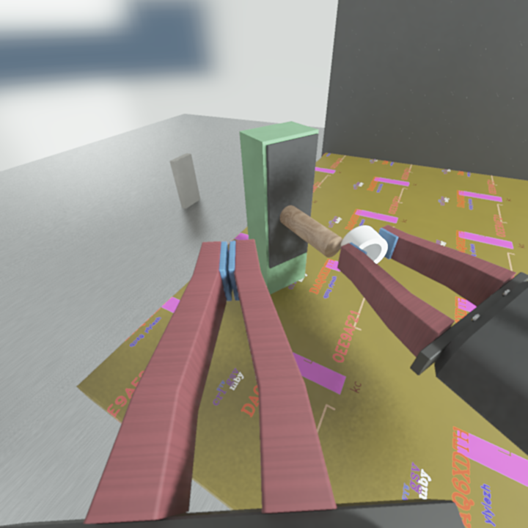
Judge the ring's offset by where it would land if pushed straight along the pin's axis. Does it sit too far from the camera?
Yes.
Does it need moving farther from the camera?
No.
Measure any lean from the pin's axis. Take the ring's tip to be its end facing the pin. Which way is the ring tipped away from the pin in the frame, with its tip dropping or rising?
rising
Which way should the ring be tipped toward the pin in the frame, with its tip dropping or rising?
dropping
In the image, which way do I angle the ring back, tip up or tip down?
Tip down
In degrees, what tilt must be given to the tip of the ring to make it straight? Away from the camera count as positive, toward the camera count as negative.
-11°
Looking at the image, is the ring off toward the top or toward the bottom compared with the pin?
It's off toward the top of the image.
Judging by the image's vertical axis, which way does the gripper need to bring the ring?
Down
